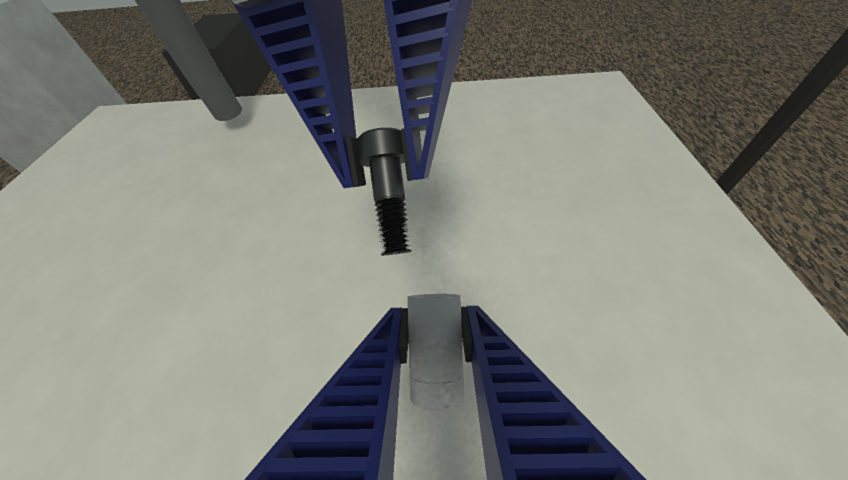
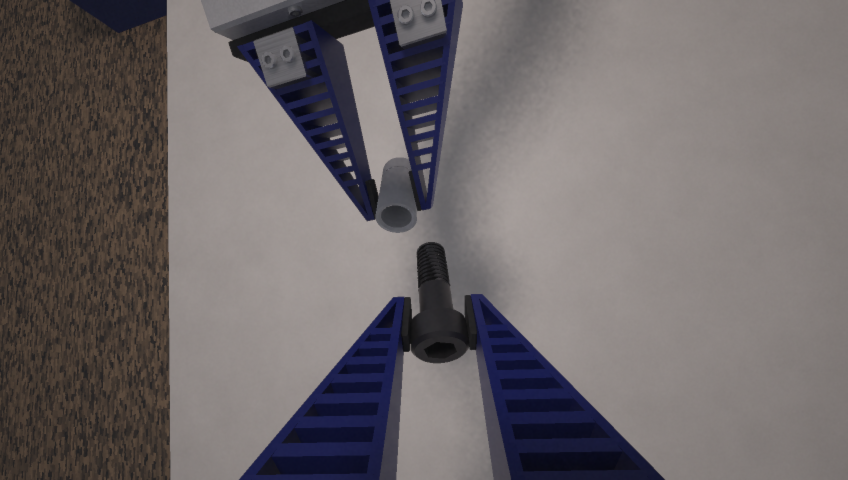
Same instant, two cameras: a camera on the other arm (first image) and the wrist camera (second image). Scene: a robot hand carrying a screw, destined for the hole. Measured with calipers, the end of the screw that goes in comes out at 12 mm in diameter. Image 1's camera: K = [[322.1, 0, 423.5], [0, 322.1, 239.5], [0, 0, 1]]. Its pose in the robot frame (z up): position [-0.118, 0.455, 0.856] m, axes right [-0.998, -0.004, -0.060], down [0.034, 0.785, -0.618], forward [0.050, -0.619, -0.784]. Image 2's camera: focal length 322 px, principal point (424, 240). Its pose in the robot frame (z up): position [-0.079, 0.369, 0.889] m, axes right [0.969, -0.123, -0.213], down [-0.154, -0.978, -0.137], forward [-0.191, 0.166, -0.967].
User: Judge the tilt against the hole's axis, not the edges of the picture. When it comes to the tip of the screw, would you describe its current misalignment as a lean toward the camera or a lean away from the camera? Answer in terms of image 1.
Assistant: Away

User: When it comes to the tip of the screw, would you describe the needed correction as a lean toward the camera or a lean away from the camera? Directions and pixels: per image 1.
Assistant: Toward

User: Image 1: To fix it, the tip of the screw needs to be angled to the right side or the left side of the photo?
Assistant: It needs to be angled to the left side.

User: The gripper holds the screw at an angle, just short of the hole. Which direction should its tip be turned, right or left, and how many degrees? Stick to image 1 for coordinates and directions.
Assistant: Left, 6 degrees

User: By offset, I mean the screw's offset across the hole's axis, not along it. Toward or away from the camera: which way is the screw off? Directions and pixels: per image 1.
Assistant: Away from the camera

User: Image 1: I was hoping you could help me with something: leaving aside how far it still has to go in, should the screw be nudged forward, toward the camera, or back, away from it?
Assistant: forward

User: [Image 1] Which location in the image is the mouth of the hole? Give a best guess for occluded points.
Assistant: (433, 295)

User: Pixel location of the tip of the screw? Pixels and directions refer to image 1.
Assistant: (396, 253)

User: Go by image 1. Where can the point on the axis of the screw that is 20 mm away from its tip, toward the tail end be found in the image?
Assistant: (389, 200)

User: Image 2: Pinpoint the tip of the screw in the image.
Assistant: (430, 251)

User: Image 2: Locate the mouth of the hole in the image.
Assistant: (396, 218)

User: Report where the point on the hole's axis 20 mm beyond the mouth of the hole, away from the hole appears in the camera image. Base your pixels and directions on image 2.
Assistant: (392, 254)

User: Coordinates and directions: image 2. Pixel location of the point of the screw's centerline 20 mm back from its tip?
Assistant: (434, 289)

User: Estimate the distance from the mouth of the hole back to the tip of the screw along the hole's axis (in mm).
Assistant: 15

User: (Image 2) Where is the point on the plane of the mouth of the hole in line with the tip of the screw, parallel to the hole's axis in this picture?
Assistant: (430, 225)

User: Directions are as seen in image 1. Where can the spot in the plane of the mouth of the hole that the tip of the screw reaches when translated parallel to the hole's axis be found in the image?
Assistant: (397, 295)

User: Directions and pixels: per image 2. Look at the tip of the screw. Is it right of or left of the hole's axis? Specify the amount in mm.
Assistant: 15 mm right

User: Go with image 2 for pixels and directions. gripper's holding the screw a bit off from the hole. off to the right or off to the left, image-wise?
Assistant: to the right

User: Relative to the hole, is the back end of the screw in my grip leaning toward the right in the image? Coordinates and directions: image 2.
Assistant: Yes
